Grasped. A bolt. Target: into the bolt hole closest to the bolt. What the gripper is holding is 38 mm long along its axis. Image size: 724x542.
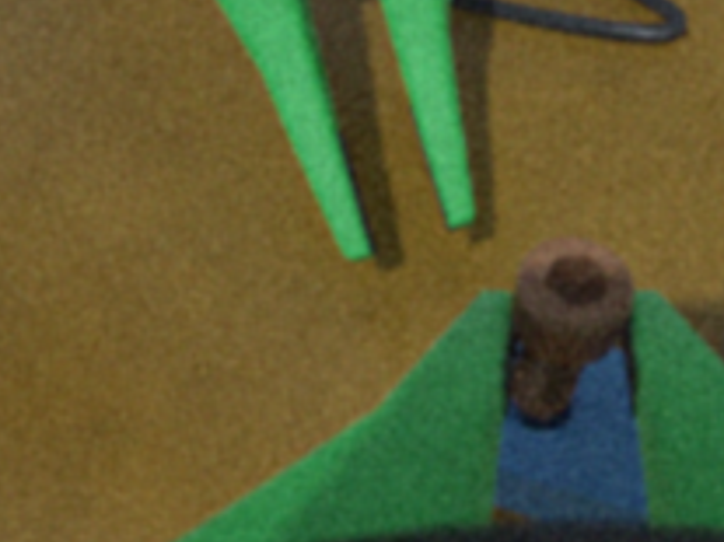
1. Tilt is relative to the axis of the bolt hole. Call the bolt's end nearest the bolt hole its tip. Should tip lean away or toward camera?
toward
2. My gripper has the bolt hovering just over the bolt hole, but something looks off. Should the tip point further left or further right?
Further right.
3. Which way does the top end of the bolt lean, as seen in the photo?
Right
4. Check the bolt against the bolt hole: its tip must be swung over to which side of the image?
Right
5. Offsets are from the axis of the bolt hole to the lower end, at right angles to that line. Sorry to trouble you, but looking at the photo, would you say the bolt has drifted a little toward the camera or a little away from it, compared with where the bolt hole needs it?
toward
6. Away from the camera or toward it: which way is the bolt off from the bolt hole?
toward
